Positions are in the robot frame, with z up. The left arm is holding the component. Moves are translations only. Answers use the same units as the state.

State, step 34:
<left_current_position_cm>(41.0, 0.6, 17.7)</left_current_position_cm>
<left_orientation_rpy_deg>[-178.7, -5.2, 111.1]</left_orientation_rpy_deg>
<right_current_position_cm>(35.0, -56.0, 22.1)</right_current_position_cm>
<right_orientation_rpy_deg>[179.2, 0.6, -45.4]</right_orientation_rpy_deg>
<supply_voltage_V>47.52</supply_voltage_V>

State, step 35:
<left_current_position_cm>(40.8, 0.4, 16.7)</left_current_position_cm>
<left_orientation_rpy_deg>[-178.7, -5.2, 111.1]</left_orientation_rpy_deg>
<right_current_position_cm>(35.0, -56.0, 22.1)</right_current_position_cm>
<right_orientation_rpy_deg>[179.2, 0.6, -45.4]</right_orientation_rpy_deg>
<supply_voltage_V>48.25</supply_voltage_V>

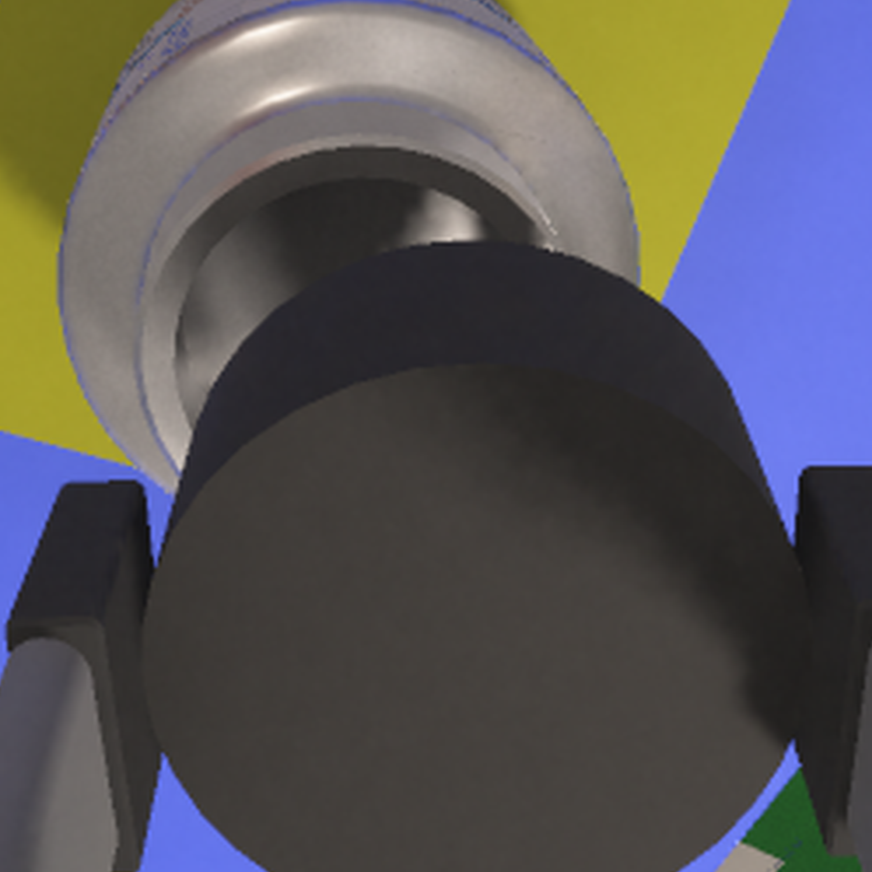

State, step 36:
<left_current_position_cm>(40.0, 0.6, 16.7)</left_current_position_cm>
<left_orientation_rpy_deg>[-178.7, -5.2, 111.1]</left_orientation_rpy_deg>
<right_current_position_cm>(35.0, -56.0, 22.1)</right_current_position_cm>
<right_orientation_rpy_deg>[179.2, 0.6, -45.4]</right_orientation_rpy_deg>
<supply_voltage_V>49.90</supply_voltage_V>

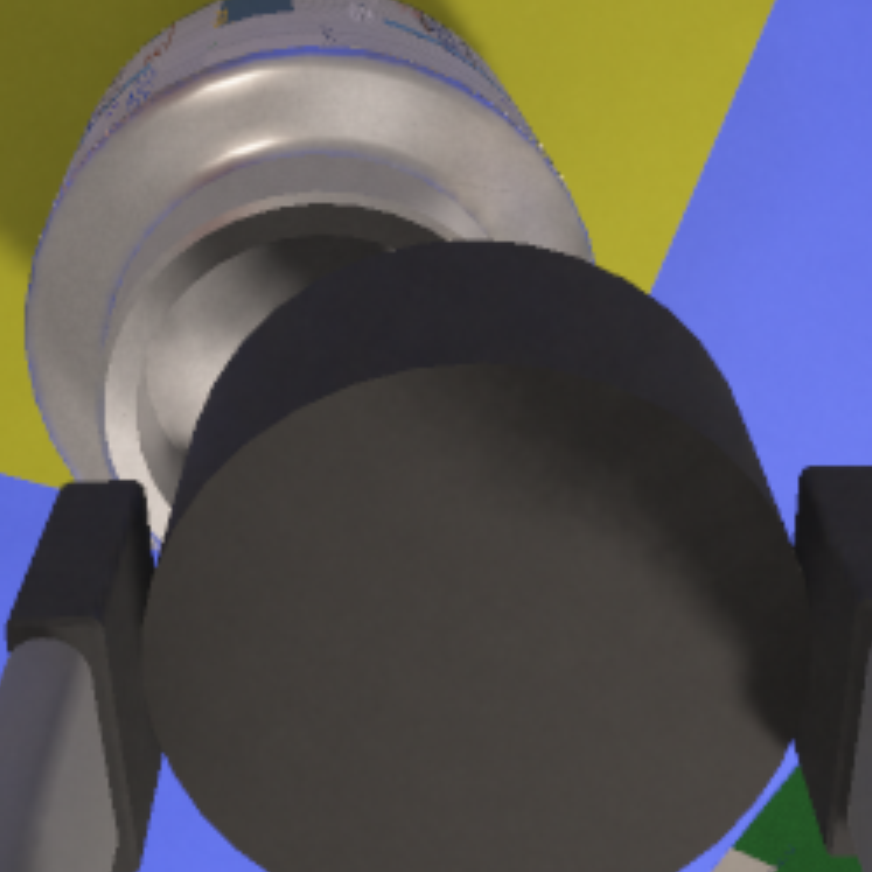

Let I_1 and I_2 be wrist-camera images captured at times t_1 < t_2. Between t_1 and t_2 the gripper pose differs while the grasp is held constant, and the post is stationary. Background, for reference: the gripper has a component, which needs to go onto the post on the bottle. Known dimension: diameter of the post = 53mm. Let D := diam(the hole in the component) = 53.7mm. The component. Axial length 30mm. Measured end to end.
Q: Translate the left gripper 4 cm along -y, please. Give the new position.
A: (40.0, -3.4, 16.7)
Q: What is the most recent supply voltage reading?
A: 49.90 V
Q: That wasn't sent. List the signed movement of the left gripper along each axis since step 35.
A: (-0.8, 0.2, 0.0)
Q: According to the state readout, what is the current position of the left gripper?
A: (40.0, 0.6, 16.7)
